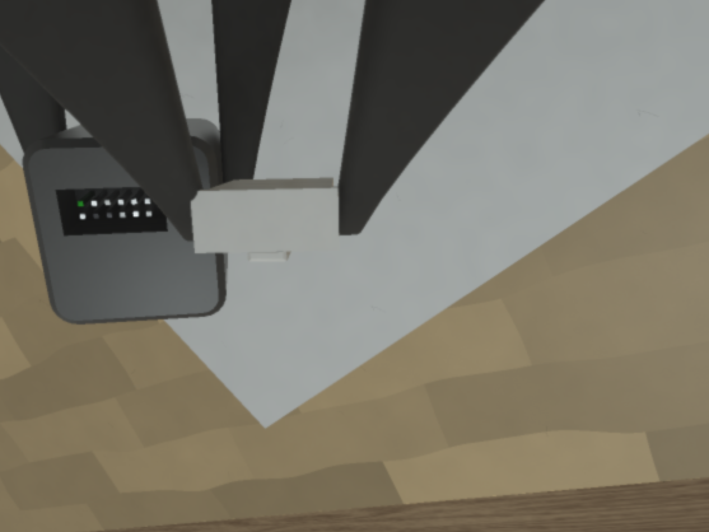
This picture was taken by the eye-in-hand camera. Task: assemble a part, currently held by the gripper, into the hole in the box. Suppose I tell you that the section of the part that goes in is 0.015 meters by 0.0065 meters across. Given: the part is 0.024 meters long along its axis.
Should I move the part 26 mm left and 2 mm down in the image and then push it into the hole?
Not yet. Swing the part's back end 10° right and 7° down in the image, pivoting on its tip. Then make that move, and slide it straight in.
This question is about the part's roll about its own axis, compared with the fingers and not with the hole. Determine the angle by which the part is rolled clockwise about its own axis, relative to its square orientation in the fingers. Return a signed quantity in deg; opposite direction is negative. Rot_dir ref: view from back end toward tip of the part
0
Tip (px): [284, 200]
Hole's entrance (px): [113, 211]
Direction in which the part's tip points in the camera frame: [0.04, -0.25, 0.97]
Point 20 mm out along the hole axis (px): [79, 250]
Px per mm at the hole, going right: 6.8
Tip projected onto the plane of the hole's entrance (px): [283, 196]
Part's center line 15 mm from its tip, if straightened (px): [294, 225]
